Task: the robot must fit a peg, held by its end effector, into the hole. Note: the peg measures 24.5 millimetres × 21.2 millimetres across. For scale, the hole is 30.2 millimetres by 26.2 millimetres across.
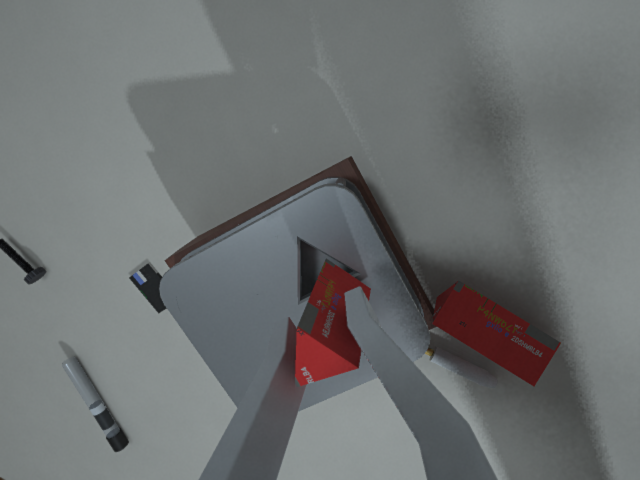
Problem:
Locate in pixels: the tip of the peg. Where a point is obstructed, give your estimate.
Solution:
(339, 284)
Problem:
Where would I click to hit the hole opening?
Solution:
(318, 272)
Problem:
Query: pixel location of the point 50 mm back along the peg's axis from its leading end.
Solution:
(319, 351)
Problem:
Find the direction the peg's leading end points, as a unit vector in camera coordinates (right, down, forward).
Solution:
[0.16, -0.35, 0.92]
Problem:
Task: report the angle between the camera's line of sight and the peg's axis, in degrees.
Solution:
28°
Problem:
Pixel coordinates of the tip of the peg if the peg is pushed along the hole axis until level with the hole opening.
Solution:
(340, 283)
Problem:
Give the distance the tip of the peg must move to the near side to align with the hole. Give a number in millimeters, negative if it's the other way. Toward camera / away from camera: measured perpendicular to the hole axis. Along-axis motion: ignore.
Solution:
3.3
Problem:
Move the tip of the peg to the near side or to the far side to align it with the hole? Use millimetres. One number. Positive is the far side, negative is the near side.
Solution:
-3.3
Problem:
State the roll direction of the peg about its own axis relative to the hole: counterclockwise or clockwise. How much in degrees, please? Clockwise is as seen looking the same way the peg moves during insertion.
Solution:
Clockwise, 3°
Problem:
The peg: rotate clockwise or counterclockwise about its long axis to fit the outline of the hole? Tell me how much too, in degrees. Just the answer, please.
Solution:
Counterclockwise, 3°
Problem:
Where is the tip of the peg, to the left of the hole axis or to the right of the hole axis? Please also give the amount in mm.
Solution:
Right, 10.5 mm
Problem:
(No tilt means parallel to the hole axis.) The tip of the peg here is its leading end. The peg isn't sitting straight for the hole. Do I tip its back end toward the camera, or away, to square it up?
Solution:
Toward
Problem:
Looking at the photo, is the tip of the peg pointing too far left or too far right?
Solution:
It's pointing too far right.
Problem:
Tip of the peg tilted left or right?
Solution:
Right
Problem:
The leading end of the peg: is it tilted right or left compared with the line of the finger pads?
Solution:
Right
